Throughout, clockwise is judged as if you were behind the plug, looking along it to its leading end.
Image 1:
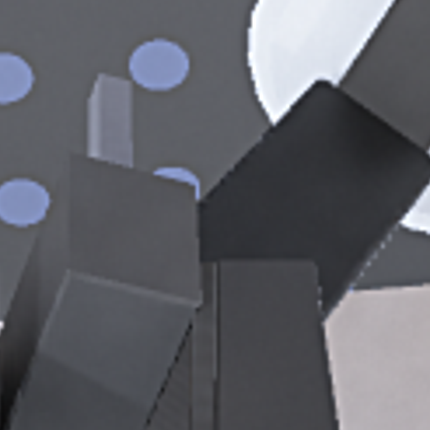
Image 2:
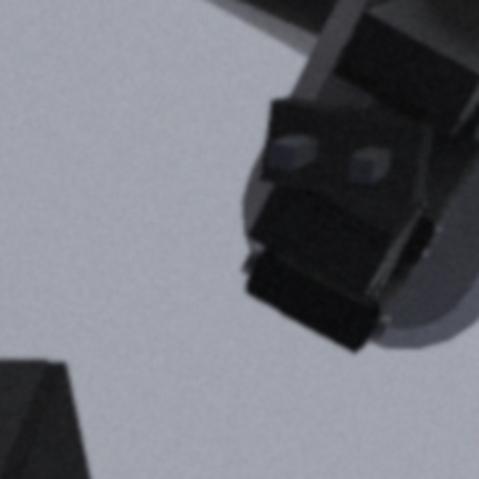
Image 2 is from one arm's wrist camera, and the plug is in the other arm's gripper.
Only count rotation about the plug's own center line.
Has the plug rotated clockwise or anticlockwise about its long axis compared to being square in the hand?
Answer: Clockwise
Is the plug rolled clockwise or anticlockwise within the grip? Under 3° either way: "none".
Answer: Clockwise
